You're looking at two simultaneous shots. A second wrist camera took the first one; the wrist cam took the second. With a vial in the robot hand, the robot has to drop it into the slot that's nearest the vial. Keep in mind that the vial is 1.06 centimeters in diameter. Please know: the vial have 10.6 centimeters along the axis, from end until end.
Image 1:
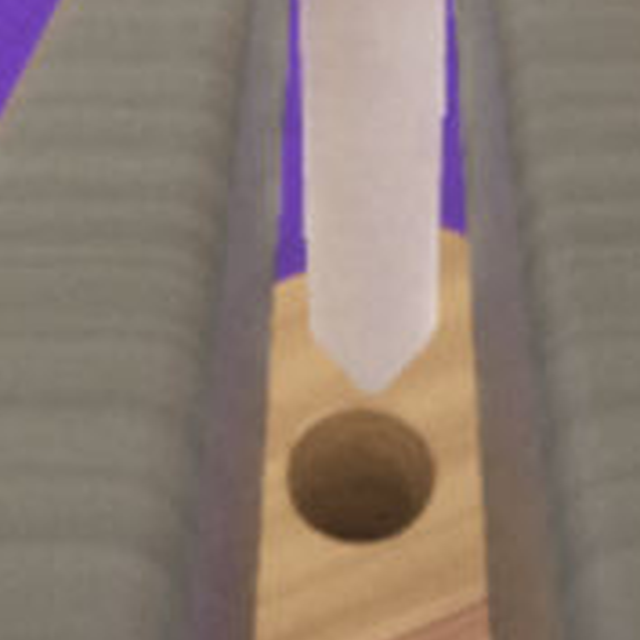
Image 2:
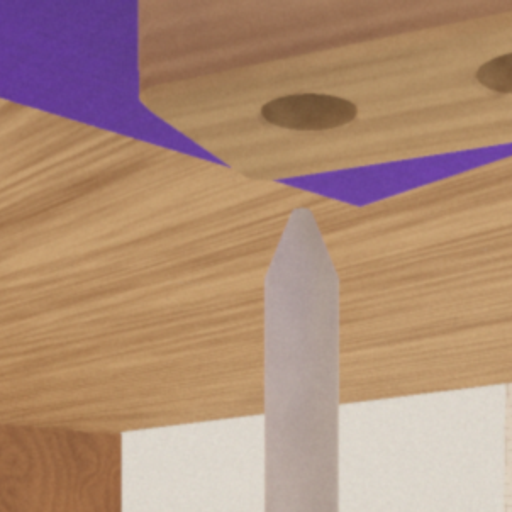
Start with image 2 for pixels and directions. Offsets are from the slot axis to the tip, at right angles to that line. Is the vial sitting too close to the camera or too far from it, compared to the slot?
Too far

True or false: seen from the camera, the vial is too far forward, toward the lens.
False

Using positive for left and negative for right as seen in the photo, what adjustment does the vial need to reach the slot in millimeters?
-1.0 mm

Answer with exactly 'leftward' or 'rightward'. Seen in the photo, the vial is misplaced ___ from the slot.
leftward
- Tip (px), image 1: [372, 380]
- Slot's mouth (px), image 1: [360, 470]
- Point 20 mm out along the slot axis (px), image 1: [359, 337]
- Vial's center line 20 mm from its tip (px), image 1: [372, 234]
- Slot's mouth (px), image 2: [309, 115]
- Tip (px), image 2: [301, 211]
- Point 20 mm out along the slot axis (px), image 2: [309, 263]
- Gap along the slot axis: 12.6 mm
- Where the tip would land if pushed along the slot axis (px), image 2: [301, 118]
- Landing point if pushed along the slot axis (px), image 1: [372, 462]
